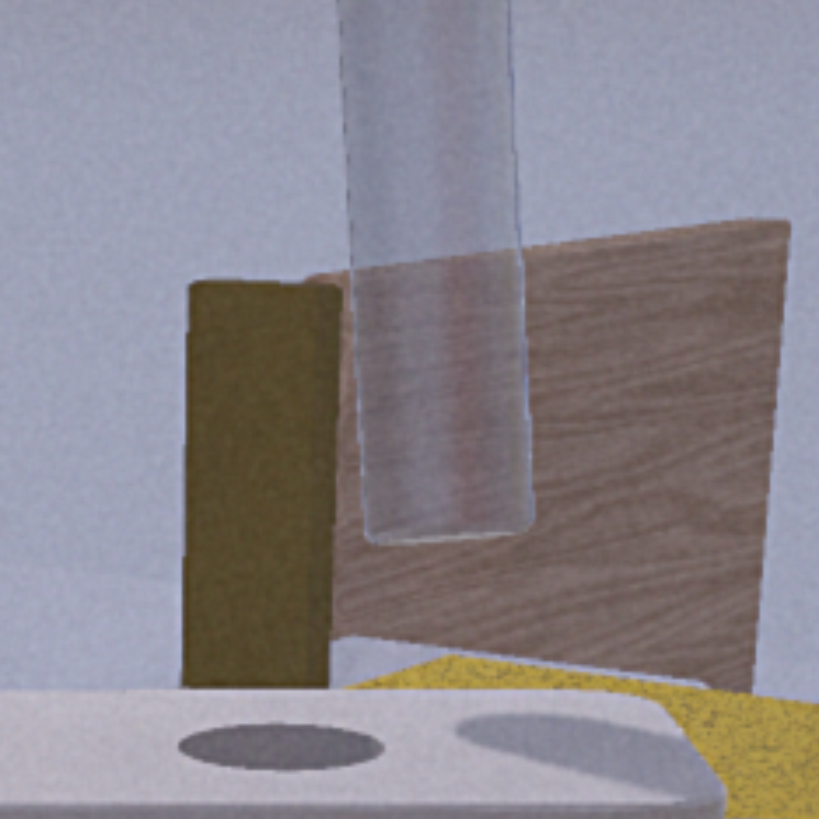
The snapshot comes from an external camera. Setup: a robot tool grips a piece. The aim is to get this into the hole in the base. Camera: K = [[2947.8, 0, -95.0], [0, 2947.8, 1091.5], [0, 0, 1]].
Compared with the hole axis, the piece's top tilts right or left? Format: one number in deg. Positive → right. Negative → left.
-5
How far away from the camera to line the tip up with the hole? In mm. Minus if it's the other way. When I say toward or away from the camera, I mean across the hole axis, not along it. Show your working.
Tip at (449, 538), hole at (281, 746)
Gap along the axis ≈ 17.7 mm
Pushed straight in, it lands at (441, 705)
Its miss has a component of 43.7 px away from the camera
Scale that way ≈ 2.16 px/mm
Offset = 43.7 / 2.16 = 20.2 mm
=> -20.2
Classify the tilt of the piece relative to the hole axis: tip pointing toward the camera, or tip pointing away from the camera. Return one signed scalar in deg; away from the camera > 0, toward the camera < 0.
-11
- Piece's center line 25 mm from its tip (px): (437, 292)
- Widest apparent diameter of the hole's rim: 207 px
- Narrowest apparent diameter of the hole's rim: 47 px
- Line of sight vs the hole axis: 77 degrees
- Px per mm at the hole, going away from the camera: 2.3
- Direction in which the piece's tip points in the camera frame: [0.07, 0.99, 0.13]
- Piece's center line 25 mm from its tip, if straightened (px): (460, 290)
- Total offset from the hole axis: 26.0 mm
